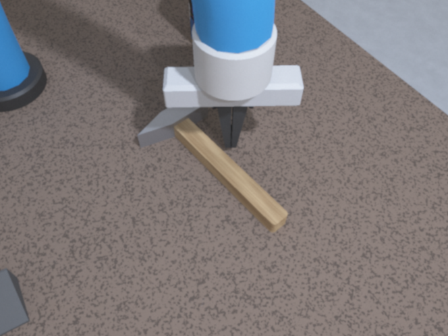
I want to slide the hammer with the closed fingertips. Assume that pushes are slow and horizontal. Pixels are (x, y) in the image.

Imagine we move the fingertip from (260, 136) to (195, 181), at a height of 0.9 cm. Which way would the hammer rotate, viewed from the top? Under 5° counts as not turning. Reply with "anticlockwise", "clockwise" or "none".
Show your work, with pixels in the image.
In the image, it goes mostly left.
The center of mass is at (182, 123).
The push's line passes below the center of mass.
Pushing left, below the center of mass, turns it clockwise.
Answer: clockwise
